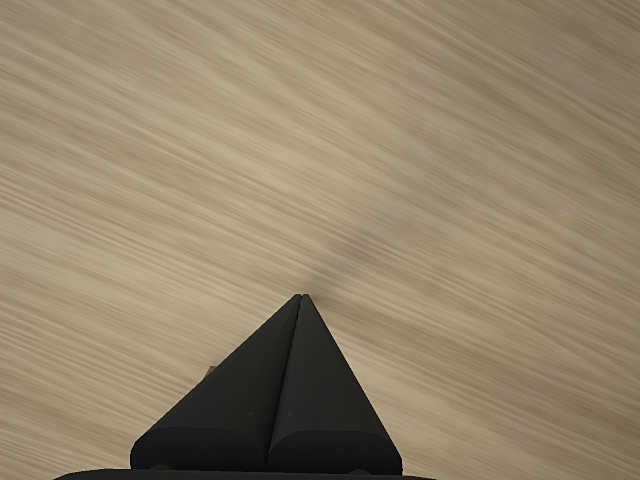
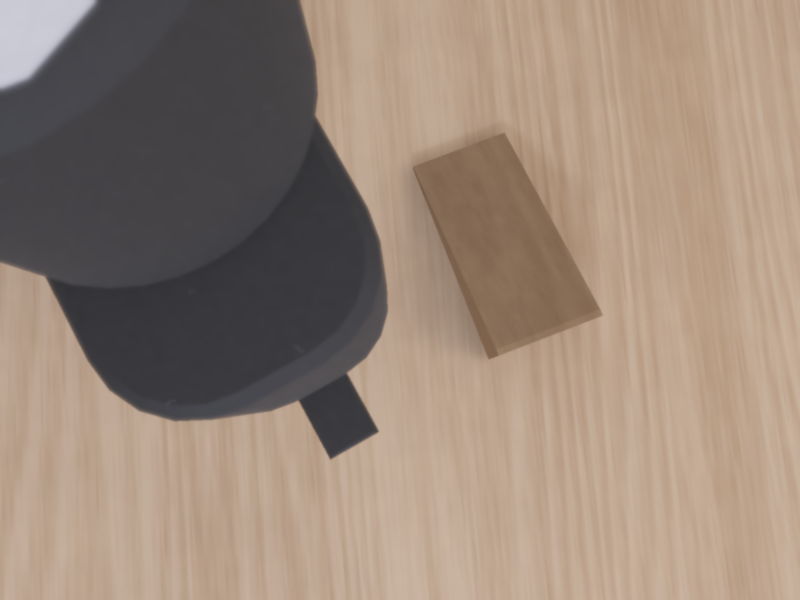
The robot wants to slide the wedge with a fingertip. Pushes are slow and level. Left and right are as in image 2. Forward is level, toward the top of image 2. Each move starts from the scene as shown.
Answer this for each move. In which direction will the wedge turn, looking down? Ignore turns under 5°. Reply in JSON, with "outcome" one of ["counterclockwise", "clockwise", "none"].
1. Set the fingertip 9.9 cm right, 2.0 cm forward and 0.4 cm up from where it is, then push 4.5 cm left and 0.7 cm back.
{"outcome": "counterclockwise"}
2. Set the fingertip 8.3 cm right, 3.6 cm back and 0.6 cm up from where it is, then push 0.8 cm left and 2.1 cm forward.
{"outcome": "none"}
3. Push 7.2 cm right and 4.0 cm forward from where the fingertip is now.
{"outcome": "clockwise"}
